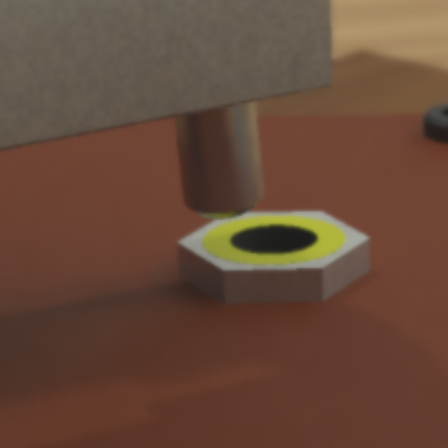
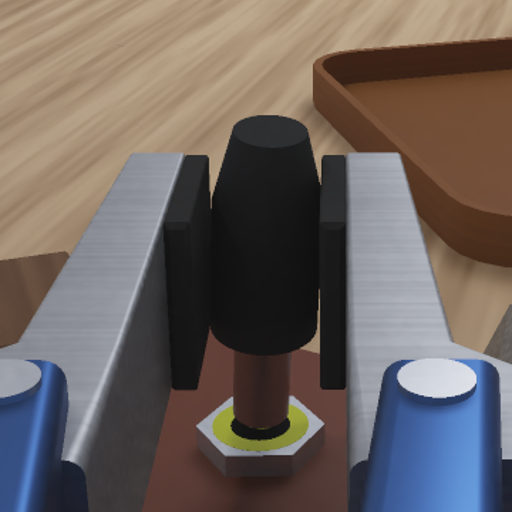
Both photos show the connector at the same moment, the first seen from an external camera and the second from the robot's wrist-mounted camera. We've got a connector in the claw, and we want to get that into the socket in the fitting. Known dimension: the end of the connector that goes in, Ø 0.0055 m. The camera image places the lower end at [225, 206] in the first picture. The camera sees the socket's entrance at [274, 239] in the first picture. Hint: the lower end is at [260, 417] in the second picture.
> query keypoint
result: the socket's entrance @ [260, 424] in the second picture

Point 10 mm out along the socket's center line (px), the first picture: [272, 103]
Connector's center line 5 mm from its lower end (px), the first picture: [217, 140]
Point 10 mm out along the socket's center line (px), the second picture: [258, 338]
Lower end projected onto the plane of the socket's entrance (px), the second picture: [261, 445]
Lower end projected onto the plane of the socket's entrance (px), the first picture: [225, 251]

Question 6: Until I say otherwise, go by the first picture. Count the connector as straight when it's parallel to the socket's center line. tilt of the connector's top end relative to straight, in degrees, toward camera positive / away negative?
+6.1°

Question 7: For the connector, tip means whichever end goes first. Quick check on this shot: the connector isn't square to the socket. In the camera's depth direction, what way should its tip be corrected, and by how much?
Toward the camera, 6.1°

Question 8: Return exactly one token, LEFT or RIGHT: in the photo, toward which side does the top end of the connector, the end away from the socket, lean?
LEFT

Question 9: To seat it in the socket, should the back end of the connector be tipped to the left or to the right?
right

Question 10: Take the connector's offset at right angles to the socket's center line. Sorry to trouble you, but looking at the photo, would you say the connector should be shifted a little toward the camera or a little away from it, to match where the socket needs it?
away

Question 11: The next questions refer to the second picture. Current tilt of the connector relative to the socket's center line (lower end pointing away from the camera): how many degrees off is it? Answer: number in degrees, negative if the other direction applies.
7.1

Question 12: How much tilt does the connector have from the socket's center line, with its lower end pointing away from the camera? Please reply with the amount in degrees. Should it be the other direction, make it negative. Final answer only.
7.1
